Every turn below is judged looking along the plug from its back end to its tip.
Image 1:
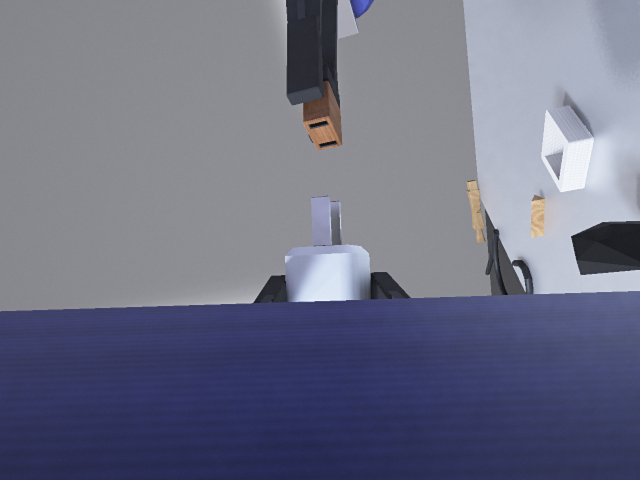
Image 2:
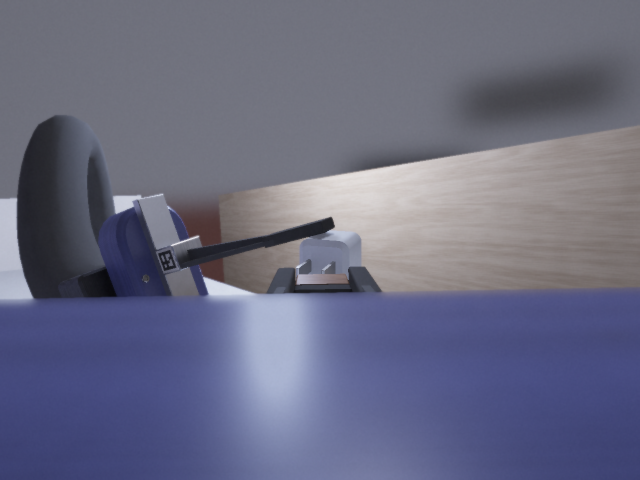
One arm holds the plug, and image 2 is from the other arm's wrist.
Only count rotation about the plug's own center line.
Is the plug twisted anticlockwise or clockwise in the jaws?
anticlockwise
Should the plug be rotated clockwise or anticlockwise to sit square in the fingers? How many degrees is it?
clockwise, 18°
